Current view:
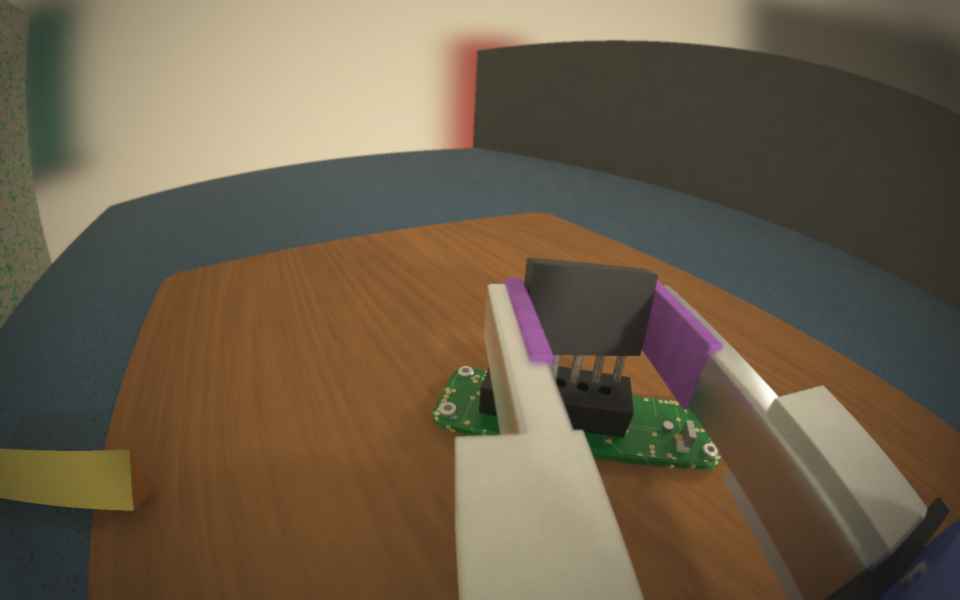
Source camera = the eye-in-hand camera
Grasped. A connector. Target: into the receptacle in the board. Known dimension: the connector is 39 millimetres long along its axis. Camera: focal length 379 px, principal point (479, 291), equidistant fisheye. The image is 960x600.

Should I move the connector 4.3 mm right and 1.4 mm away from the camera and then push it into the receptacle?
Not yet. That move goes the wrong way. Swing the connector's top 12° toward the camera, pivoting on its lower end. Twist it 19° clockwise, as seen from its top. Shift the connector 4.3 mm left and 1.4 mm away from the camera. Then push it straight in.
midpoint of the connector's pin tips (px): (573, 380)
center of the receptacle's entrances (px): (560, 382)
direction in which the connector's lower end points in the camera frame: [-0.09, 0.96, 0.26]
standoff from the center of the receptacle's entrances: 3.0 mm
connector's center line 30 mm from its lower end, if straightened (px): (591, 301)
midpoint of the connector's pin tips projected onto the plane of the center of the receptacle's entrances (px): (571, 387)
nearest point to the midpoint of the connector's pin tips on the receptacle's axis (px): (561, 375)
